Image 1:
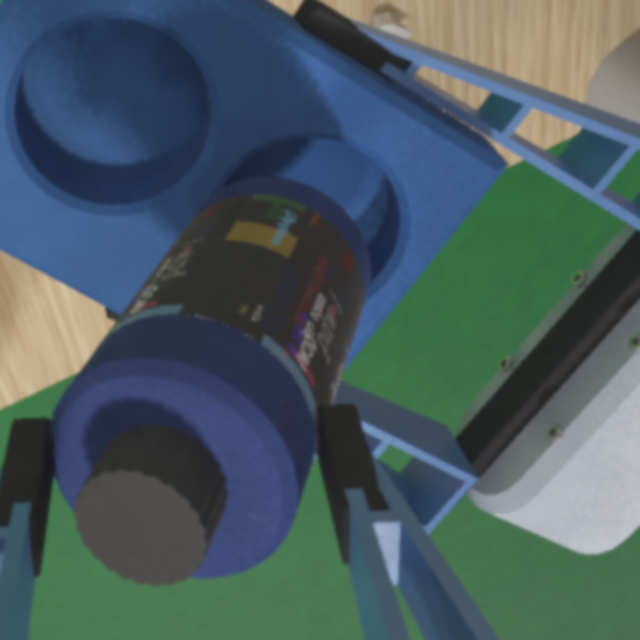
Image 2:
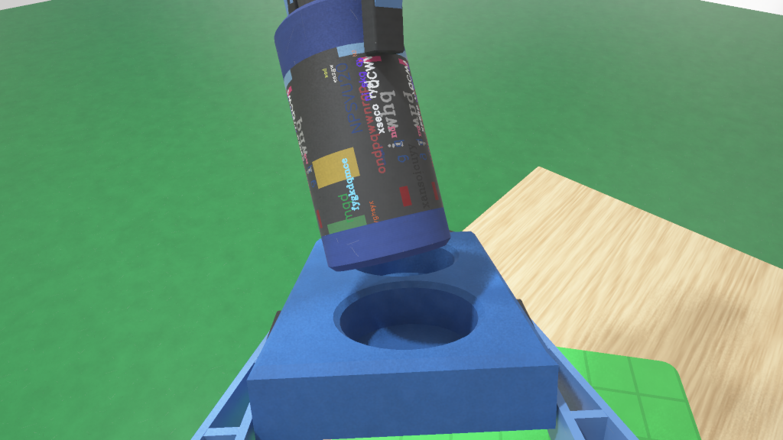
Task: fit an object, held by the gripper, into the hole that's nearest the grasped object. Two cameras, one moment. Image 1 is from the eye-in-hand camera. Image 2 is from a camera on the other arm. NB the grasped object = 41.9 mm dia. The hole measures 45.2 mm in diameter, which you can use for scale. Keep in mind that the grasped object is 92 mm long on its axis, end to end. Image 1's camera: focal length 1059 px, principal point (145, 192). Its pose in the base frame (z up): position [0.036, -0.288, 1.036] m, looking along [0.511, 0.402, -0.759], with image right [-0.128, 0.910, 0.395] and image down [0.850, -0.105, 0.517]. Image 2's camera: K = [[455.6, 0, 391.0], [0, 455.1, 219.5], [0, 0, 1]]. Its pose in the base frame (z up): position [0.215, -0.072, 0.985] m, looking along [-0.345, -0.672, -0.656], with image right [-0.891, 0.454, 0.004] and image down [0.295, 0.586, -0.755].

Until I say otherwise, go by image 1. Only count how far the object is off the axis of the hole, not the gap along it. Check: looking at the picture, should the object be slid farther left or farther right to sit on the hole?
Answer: Farther right
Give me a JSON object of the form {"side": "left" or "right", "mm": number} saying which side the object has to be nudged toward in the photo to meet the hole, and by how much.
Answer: {"side": "right", "mm": 8}
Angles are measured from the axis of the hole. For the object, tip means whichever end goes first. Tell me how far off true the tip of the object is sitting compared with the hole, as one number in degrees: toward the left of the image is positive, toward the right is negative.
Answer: -18°
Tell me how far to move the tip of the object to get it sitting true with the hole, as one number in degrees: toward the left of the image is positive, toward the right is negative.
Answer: 18°
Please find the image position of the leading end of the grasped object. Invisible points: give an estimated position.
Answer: (277, 260)
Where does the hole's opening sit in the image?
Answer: (306, 230)
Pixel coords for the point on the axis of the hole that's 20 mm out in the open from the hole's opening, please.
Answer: (318, 267)
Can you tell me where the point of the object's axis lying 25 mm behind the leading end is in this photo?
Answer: (250, 313)
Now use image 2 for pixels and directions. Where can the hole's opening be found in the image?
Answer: (408, 309)
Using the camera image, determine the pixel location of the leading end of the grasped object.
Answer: (391, 257)
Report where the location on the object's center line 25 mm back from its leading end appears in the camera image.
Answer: (373, 184)
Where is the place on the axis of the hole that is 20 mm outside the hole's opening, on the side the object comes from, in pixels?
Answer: (405, 252)
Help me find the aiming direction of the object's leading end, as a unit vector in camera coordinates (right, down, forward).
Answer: [0.23, 0.97, -0.02]
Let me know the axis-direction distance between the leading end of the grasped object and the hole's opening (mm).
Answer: 16 mm
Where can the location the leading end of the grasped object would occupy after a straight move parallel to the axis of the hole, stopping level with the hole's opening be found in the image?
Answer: (393, 301)
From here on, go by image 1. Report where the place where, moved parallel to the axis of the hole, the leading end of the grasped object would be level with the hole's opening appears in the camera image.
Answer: (270, 231)
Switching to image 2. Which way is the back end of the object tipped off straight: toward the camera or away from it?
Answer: The back end is tipped away from the camera.
